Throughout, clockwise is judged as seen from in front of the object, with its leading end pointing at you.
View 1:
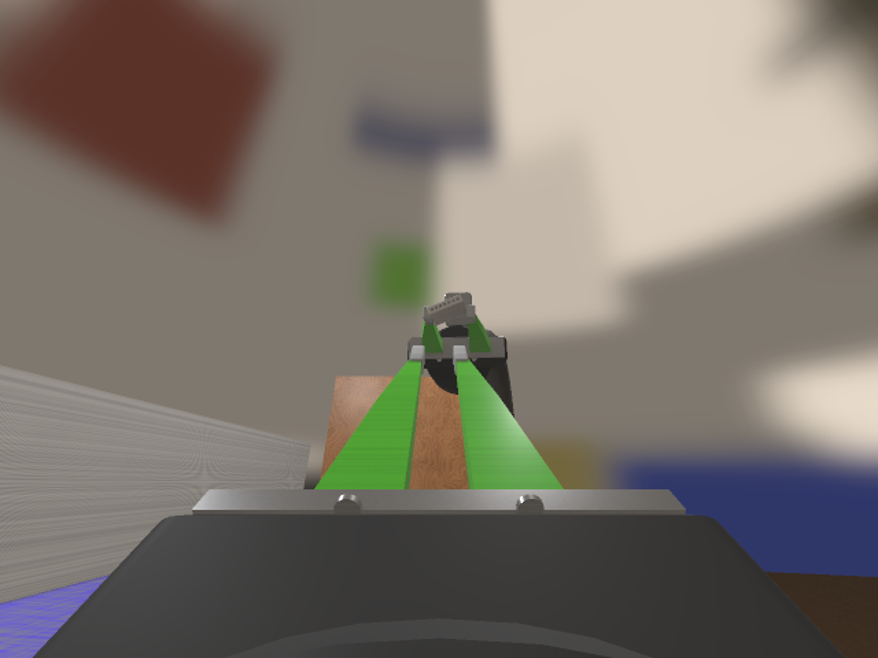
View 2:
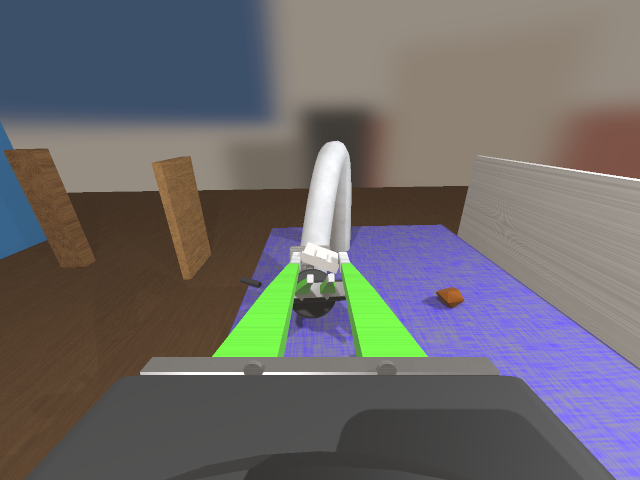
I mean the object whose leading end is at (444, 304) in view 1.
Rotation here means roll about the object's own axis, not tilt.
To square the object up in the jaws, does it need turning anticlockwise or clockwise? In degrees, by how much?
Clockwise, 20 degrees
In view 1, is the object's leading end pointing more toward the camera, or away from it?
Toward
